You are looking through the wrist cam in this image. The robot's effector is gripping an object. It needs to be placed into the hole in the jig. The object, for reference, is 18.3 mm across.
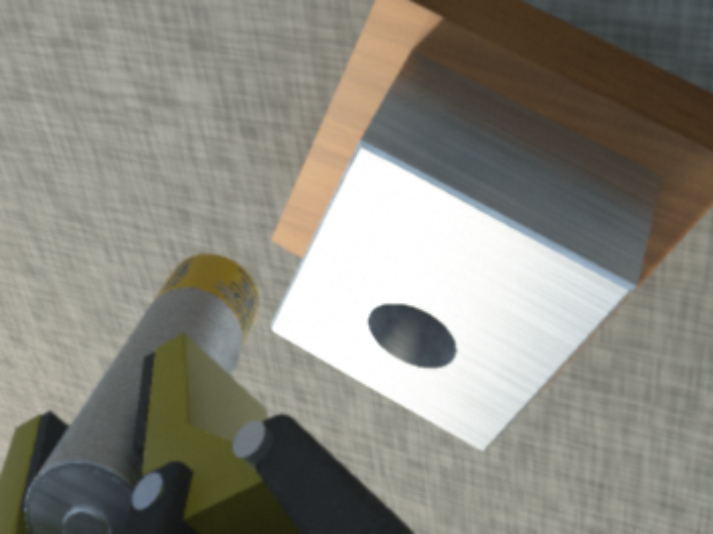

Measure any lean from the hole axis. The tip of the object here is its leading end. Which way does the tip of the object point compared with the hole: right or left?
Left
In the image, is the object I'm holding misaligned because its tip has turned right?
No
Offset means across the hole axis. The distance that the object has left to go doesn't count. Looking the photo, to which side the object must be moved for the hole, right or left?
Right
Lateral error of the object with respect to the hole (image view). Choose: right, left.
Left
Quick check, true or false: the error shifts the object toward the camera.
True
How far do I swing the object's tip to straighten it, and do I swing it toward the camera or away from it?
26.2°, toward the camera
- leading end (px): (213, 297)
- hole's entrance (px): (411, 336)
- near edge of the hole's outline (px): (427, 311)
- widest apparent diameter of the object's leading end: 97 px
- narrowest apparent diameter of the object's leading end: 84 px
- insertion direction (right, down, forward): [0.44, -0.55, 0.71]
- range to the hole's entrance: 22.7 cm
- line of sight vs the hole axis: 53.5 deg
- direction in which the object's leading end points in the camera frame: [0.23, -0.22, 0.95]
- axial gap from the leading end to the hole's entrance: 26 mm
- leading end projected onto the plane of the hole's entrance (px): (270, 206)
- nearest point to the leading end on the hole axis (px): (368, 437)
